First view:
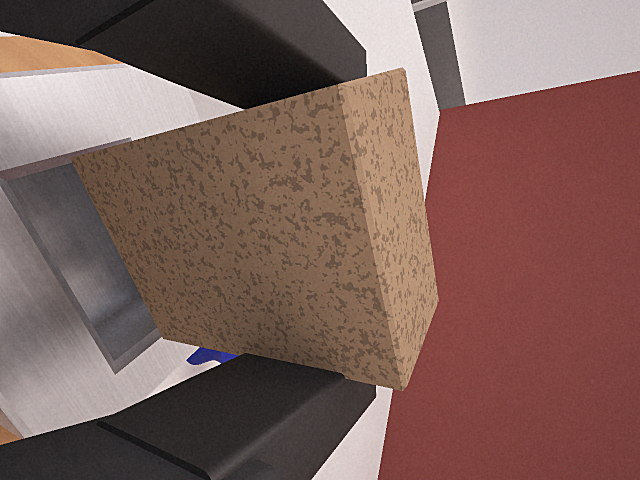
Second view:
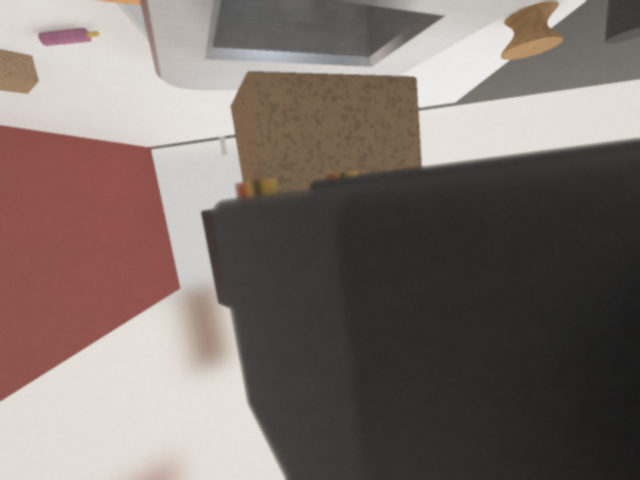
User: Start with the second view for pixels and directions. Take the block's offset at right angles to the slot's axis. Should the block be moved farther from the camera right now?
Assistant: No
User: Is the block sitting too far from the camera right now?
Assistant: Yes
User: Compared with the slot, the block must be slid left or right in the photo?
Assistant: Right
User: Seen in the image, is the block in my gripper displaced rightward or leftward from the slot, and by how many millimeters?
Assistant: Leftward, 0.9 mm
